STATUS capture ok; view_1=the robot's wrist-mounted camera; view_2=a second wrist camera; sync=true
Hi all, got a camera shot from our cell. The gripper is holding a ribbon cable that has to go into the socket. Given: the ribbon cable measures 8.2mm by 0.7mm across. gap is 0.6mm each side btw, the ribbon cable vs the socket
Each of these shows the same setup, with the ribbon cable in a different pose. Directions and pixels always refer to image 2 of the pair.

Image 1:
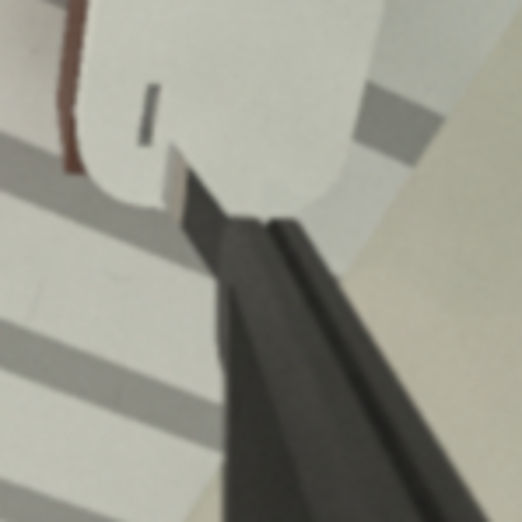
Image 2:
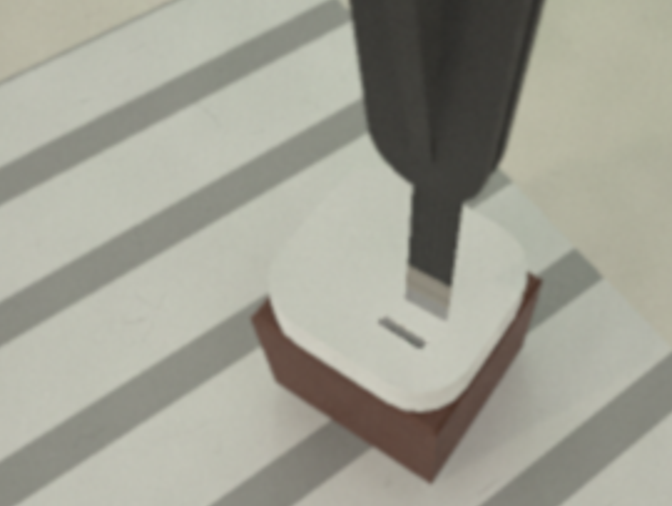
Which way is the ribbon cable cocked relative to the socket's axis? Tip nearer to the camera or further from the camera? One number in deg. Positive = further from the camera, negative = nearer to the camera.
-7
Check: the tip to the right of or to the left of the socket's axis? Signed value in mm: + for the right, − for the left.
4.0
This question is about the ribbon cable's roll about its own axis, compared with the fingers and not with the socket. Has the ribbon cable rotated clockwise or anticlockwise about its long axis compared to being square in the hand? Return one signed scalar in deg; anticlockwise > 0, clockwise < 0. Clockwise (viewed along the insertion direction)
-1
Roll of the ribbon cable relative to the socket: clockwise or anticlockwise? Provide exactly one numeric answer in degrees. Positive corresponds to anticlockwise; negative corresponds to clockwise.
2
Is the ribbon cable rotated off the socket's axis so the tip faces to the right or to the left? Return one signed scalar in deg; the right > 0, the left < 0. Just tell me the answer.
-2

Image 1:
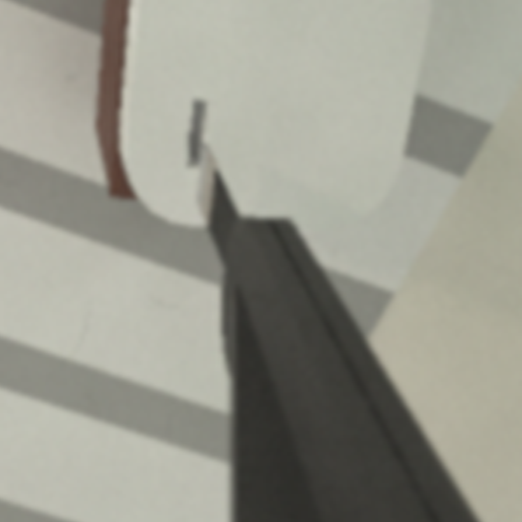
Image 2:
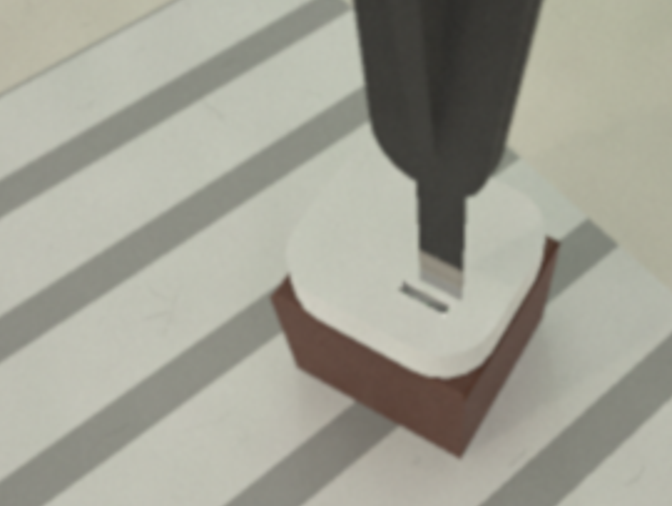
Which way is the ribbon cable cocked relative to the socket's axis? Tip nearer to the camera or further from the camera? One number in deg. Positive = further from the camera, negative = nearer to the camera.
0
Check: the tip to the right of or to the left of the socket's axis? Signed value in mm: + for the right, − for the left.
2.9
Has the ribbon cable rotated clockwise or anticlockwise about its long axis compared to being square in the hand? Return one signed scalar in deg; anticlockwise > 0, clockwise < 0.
0
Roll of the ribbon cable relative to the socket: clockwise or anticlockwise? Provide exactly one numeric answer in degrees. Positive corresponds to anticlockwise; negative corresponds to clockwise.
0
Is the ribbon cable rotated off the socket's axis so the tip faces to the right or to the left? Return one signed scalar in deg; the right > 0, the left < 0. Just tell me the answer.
0

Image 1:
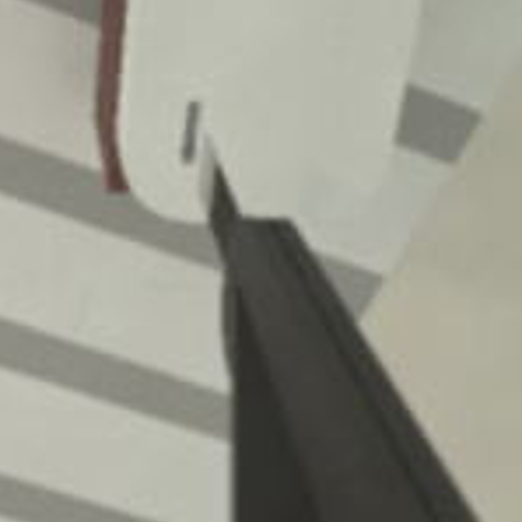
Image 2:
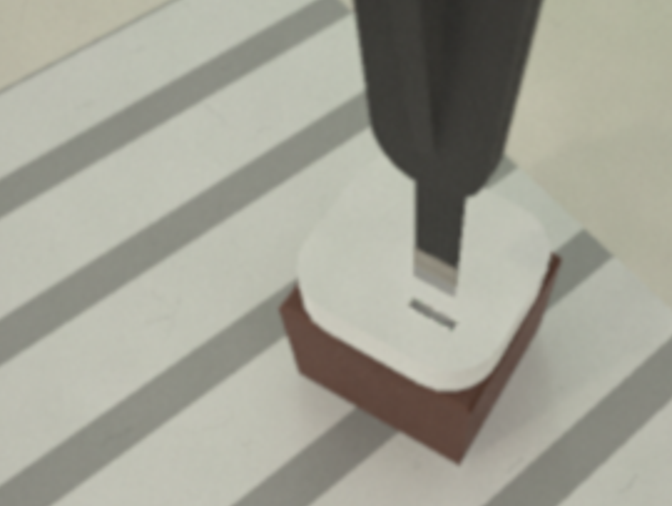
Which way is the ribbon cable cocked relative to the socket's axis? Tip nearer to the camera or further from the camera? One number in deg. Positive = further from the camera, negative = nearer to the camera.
0
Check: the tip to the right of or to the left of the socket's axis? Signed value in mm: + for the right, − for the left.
0.0
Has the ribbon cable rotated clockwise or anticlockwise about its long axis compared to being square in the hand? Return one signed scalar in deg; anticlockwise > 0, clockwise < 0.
0
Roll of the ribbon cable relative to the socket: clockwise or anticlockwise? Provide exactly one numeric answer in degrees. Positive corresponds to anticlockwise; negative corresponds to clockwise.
0
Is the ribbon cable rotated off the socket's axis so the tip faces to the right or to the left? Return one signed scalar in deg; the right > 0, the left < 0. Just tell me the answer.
0

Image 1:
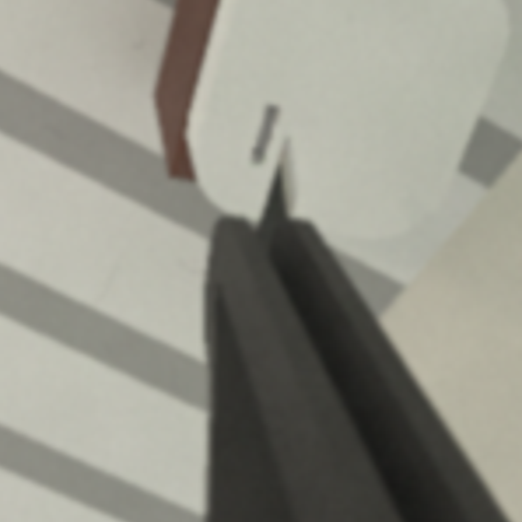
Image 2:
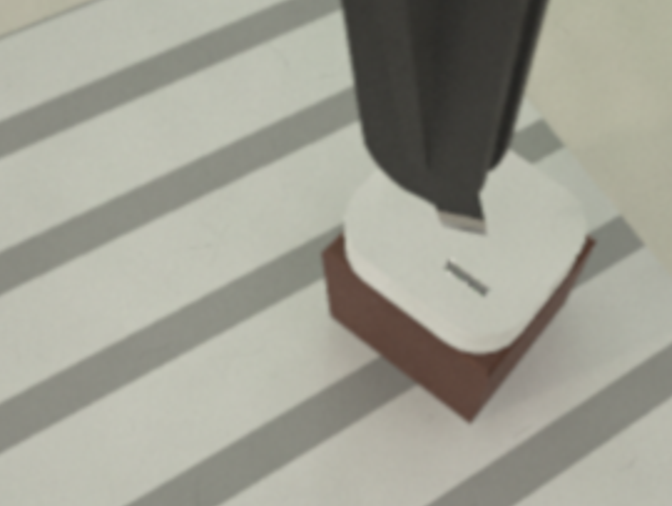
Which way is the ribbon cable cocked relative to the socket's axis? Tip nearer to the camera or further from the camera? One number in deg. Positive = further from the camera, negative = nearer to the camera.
15
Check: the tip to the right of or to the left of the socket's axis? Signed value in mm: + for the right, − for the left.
-2.3
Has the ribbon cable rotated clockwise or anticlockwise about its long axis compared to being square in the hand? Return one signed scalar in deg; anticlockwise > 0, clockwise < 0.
16
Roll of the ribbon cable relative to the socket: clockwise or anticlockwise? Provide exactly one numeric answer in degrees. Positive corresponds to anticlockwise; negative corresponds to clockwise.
24
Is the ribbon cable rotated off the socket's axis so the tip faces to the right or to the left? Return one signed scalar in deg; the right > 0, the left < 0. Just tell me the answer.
7

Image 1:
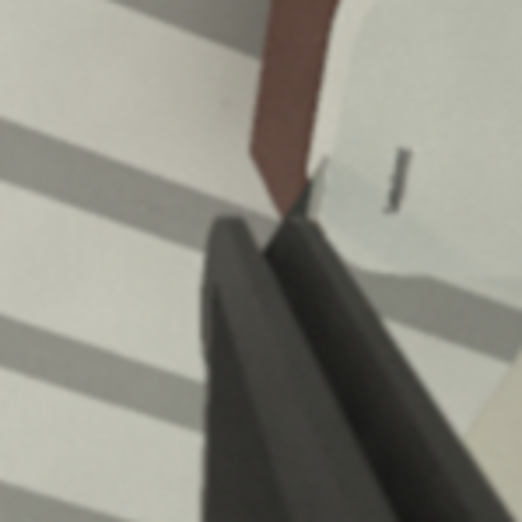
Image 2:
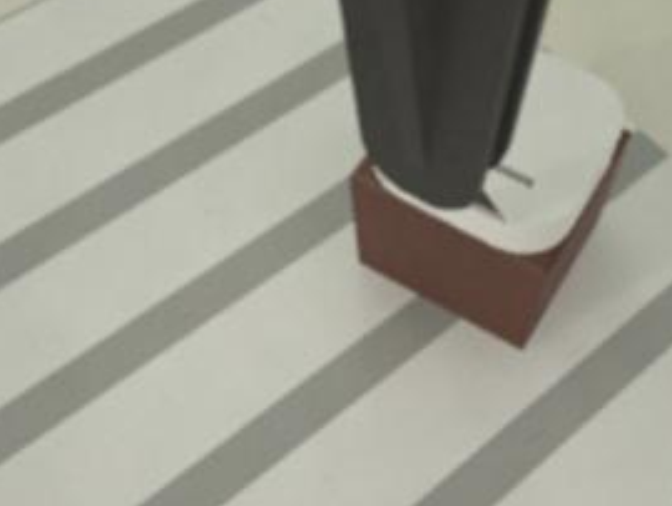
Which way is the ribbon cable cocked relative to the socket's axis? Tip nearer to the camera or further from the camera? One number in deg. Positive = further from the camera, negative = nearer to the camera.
22
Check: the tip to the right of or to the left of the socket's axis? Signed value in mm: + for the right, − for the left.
-3.1
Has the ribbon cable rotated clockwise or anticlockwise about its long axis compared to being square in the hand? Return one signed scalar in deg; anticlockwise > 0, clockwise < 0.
0
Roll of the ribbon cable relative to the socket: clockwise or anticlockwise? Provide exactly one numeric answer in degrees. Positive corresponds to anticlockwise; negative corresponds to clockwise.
0
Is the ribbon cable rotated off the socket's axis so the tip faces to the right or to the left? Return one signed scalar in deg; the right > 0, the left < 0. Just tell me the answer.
10

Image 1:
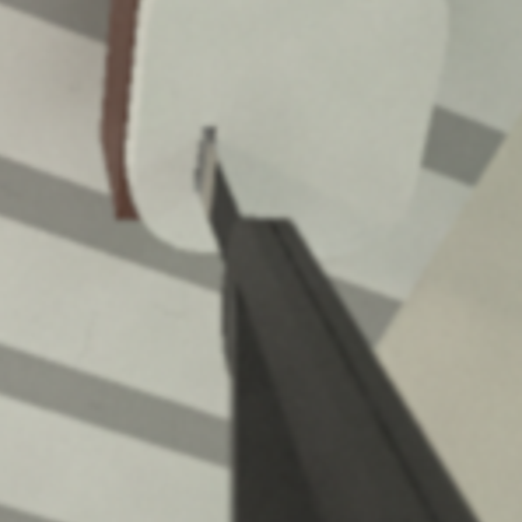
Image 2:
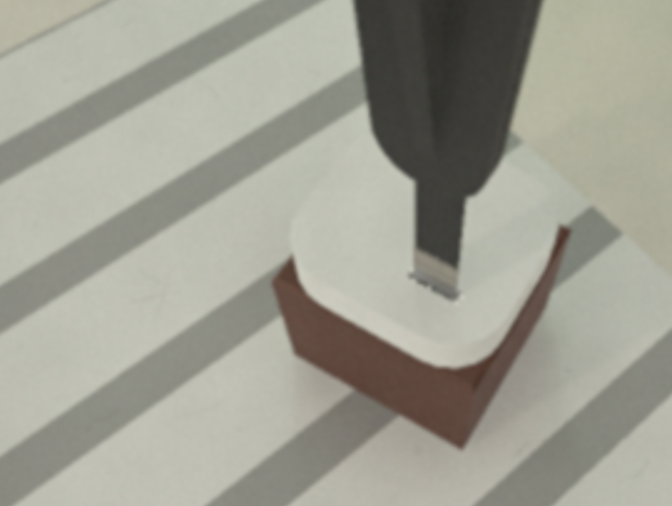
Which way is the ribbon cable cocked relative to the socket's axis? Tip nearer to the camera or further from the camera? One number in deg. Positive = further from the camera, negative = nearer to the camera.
0
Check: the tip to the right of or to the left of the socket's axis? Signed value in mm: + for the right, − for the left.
-0.1
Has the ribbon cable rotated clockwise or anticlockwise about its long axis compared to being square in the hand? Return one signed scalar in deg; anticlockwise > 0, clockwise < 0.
0
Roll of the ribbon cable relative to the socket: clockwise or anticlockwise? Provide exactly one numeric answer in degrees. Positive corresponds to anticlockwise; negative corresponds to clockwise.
0
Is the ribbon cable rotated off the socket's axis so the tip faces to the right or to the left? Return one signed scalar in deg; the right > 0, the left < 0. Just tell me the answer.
0
